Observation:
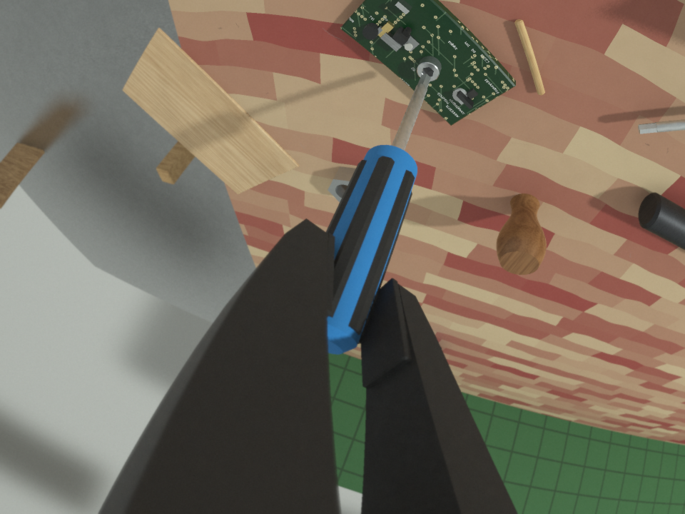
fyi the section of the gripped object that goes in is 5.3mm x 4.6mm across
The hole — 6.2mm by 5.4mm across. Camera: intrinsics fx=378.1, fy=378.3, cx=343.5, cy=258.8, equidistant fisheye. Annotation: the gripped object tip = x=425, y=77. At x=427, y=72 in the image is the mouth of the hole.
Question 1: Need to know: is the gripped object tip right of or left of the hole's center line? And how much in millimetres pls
0 mm

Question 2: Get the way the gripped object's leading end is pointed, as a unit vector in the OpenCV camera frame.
[0.34, -0.82, 0.47]

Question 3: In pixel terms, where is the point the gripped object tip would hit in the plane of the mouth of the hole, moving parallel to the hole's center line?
x=428, y=72

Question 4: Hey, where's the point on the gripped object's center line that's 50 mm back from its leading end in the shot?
x=400, y=141

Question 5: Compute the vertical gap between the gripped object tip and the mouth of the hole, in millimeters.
6 mm

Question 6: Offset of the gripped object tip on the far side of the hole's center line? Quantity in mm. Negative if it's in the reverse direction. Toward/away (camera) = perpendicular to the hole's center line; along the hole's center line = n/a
0

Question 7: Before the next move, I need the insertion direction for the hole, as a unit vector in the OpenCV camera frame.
[0.34, -0.82, 0.47]
